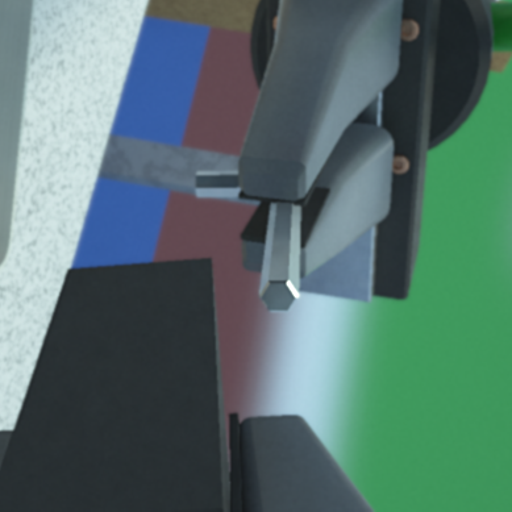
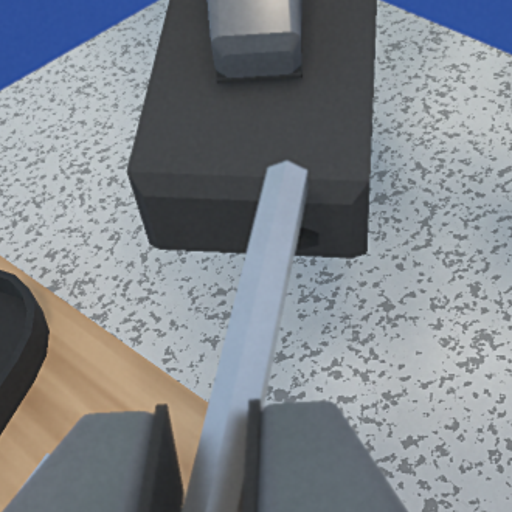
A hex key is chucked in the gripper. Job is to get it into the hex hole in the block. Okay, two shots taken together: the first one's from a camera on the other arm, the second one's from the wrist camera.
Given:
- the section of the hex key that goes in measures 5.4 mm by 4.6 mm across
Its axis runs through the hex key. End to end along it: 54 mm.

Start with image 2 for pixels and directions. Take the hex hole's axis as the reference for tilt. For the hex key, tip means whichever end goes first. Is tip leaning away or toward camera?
away

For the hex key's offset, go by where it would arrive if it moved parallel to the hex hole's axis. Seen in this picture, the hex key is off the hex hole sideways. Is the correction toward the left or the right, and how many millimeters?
Toward the right, 2.2 mm

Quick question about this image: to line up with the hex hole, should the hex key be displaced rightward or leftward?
It should be displaced rightward.

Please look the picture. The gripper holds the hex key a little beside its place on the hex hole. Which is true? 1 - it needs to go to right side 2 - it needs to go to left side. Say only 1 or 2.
1

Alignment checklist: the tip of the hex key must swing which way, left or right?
left

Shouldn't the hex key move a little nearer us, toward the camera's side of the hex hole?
No

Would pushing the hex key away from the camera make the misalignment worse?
No
